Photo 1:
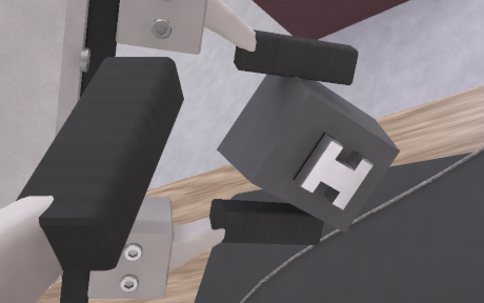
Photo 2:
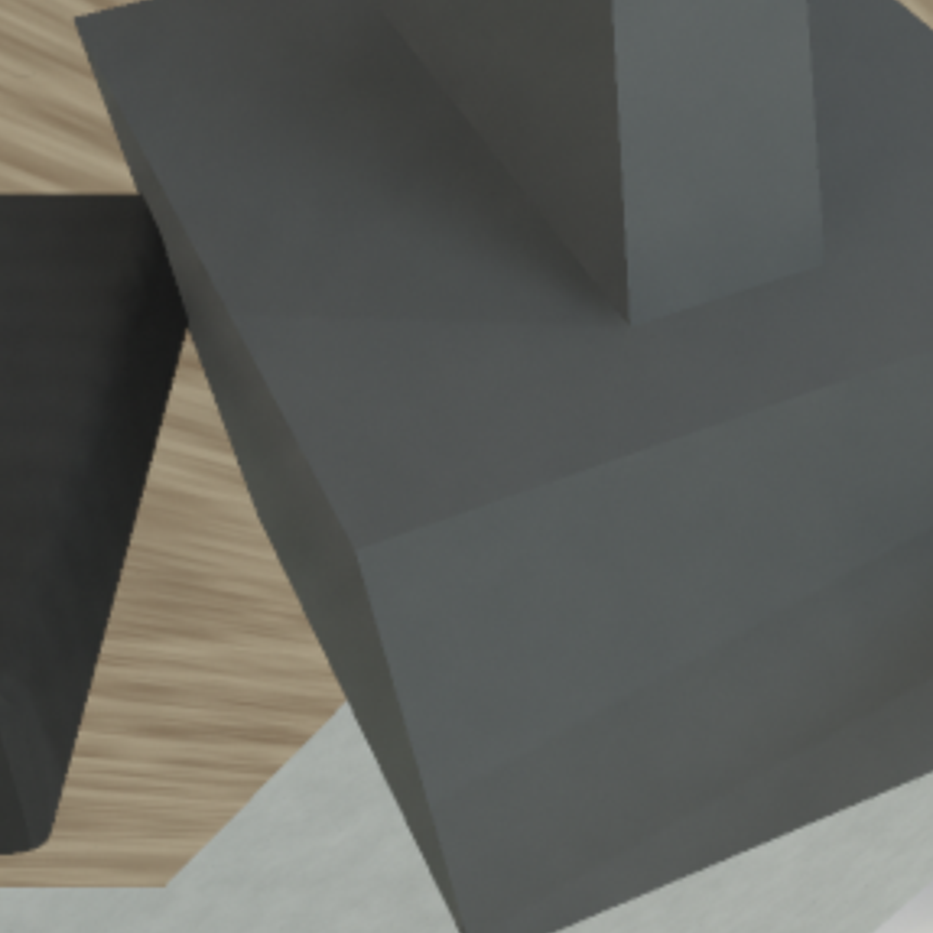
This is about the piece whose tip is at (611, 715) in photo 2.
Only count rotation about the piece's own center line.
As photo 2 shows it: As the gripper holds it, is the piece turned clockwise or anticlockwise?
Anticlockwise
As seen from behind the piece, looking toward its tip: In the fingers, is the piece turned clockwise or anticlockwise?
Anticlockwise
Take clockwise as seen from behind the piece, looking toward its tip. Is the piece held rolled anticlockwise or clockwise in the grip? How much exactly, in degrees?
25° anticlockwise
